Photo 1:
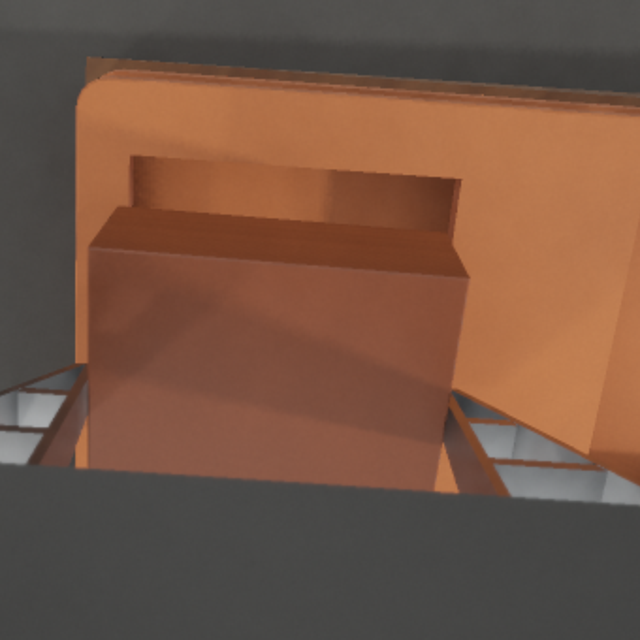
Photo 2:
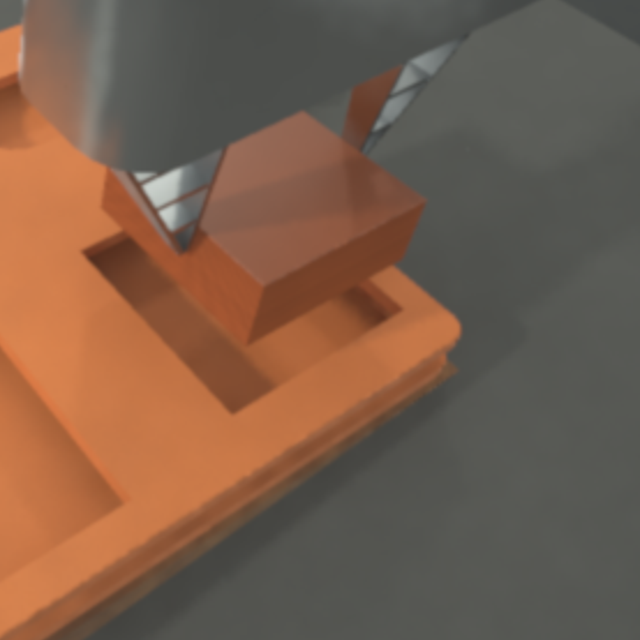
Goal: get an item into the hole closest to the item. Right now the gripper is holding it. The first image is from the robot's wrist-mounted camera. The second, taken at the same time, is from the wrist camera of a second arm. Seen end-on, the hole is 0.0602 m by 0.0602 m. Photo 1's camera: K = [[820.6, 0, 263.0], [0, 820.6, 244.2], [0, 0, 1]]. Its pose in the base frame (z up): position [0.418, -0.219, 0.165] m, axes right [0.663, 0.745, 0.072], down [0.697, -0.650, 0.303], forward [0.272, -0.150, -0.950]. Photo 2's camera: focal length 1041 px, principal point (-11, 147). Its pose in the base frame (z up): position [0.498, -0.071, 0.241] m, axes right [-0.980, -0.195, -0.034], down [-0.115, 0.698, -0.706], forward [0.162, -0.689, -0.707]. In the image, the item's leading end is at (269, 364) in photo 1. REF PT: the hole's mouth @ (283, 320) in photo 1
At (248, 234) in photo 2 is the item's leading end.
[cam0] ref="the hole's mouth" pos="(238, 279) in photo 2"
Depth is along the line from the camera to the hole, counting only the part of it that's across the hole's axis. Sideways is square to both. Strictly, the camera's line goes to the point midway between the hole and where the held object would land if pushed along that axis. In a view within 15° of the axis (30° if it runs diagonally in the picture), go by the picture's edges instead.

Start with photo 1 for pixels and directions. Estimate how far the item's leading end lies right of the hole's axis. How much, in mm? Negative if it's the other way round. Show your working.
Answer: Leading end at (269, 364), hole at (283, 320)
Gap along the axis ≈ 13.8 mm
Pushed straight in, it lands at (269, 333)
Its miss has a component of 13.9 px left
Scale that way ≈ 5.21 px/mm
Offset = 13.9 / 5.21 = 2.7 mm
=> -2.7

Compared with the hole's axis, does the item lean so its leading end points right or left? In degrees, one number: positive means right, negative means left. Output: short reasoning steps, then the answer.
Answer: Leading end at (269, 364)
20 mm back along its center line: (264, 426)
If it were straight, that would be at (269, 422)
The difference has a component of 5.0 px left
At about 6.52 px/mm, that's 5.0 / 6.52 = 0.8 mm
Its tail end leans asin(0.8 / 20) = 2° that way, so its leading end points right
=> 2

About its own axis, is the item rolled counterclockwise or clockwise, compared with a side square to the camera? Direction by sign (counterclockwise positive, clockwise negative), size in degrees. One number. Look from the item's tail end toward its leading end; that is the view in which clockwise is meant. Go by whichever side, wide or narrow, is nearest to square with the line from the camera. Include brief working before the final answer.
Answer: Across its leading end, its midline runs from (116, 352) to (423, 377)
Square to the camera, that would run from (116, 352) to (423, 377)
So it's rolled about 0°
=> 0

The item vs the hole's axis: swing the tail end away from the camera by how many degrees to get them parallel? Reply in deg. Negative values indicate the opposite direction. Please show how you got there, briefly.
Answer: If it were straight, the item would be seen about 26° from end-on
It's seen about 28° from end-on
Its tail end leans 28 - 26 = 2° away from the camera, so its leading end points towards the camera
=> -2

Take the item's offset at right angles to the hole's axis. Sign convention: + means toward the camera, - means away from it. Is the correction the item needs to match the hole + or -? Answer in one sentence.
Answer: The correction is +.

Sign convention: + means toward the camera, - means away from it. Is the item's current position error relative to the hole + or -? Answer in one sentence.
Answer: The error is -.
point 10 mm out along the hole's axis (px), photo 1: (284, 342)
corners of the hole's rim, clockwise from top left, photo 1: (129, 154), (461, 178), (419, 468), (122, 448)
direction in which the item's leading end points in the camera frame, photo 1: [0.04, -0.33, 0.94]
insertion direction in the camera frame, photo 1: [0.01, -0.30, 0.95]
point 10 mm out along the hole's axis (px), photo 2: (246, 254)
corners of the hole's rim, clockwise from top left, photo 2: (79, 251), (243, 171), (404, 309), (232, 415)
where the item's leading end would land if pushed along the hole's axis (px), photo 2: (238, 269)
